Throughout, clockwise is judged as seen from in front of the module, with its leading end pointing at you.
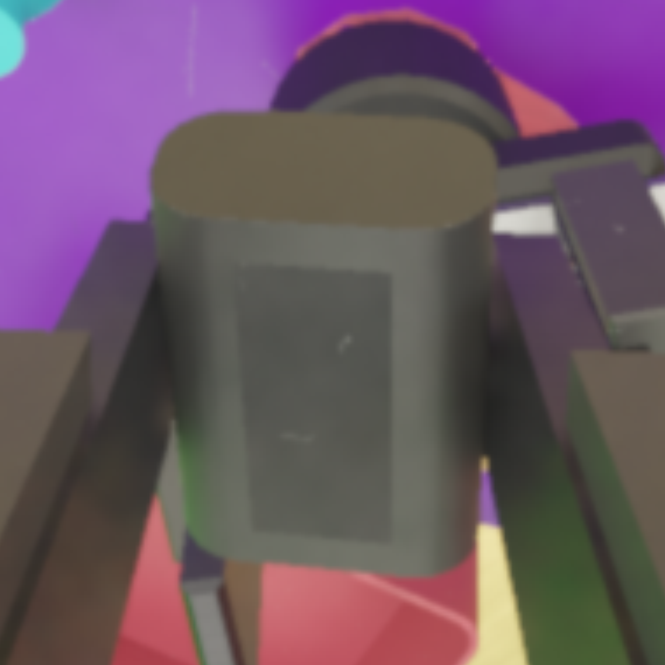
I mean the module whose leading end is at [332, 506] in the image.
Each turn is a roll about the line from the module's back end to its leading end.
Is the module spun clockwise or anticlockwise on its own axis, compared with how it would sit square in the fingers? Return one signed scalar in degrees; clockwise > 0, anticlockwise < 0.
-5.5
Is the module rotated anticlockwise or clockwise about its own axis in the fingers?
Anticlockwise
